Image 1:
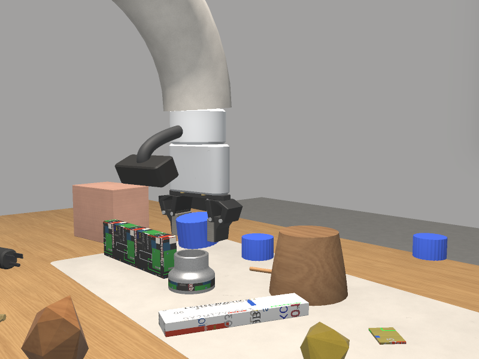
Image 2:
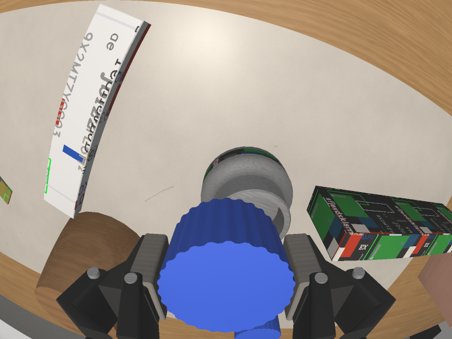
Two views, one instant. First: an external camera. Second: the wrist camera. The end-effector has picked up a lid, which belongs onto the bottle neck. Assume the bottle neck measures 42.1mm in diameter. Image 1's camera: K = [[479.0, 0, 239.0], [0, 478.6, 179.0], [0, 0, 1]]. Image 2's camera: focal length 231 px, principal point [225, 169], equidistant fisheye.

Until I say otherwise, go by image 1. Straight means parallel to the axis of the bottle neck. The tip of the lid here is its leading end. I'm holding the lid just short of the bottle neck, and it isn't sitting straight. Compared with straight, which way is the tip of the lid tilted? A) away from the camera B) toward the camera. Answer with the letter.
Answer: A

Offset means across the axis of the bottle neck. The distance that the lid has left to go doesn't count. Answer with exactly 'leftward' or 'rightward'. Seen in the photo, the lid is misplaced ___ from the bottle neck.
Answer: rightward

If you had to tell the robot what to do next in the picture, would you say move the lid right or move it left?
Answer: I'd say move it left.

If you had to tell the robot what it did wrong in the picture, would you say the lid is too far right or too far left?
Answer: I'd say it's too far right.

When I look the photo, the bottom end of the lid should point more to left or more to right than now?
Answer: left

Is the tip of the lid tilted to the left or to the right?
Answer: The tip is tilted to the right.

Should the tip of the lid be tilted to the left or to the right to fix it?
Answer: The tip should be tilted to the left.

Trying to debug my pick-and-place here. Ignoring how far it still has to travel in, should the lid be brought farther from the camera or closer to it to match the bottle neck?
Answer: Farther

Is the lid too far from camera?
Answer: No
